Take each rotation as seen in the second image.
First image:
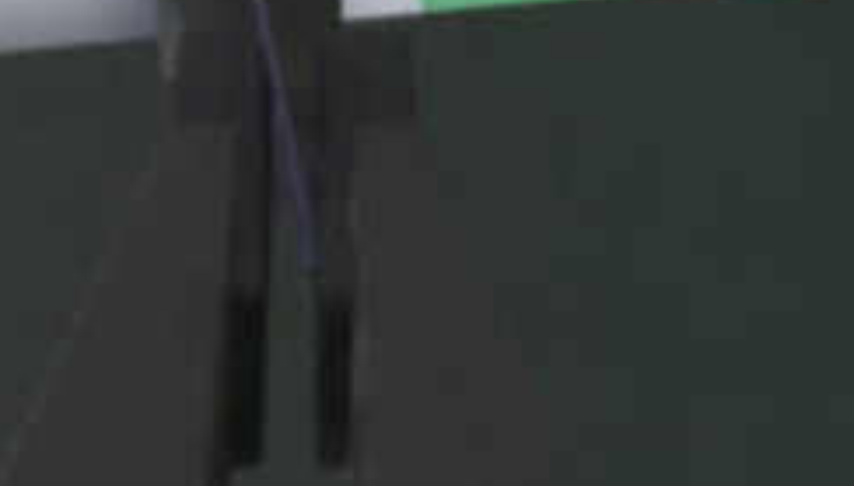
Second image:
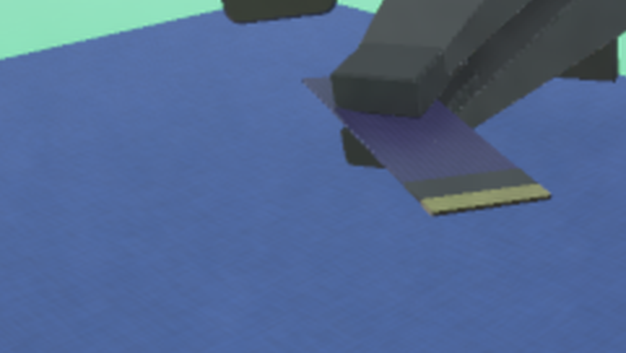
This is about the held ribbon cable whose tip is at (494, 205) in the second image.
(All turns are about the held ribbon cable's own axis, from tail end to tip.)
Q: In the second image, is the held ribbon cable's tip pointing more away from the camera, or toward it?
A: Toward
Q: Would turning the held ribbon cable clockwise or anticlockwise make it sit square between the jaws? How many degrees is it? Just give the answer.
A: Anticlockwise, 13°
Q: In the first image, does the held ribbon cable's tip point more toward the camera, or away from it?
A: Away
